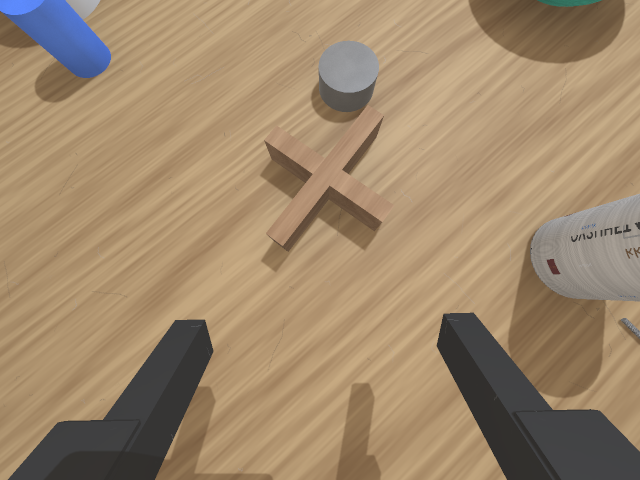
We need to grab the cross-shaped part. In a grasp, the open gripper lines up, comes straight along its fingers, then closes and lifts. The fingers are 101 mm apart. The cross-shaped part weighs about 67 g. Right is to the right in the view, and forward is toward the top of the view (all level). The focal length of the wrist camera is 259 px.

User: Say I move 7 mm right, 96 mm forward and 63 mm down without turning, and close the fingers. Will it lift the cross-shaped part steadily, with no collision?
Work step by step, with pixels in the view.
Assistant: Open fingertips: [266, 185] and [400, 181]
Their height above the table: 32 mm
Way in: clear.
The fingers overlap it by 5 mm from their tips.
They meet a corner or a slope.
That's too steep for friction to hold.
Answer: No
